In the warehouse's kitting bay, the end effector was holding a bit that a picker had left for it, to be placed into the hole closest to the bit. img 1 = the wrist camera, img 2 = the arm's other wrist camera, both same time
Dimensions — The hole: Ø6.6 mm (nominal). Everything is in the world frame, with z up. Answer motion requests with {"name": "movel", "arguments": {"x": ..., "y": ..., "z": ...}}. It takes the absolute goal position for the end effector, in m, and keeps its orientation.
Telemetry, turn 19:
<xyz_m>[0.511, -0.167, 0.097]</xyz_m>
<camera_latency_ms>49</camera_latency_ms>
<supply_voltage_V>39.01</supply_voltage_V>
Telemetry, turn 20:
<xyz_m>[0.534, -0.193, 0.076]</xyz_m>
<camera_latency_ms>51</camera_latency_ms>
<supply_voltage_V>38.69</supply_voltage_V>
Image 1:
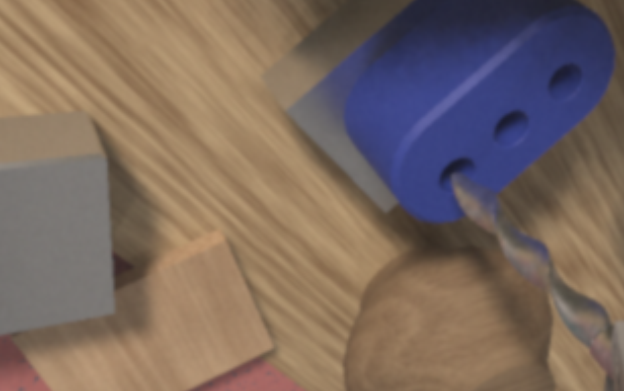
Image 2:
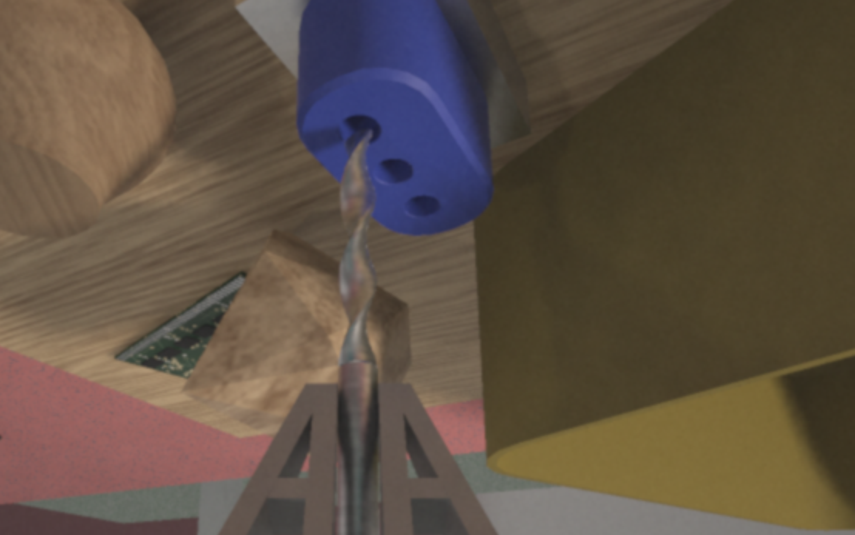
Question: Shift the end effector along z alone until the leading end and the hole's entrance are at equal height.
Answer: {"name": "movel", "arguments": {"x": 0.534, "y": -0.193, "z": 0.075}}
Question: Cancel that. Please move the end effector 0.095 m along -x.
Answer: {"name": "movel", "arguments": {"x": 0.439, "y": -0.193, "z": 0.076}}
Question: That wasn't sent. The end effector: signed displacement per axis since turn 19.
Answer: [0.023, -0.026, -0.021]
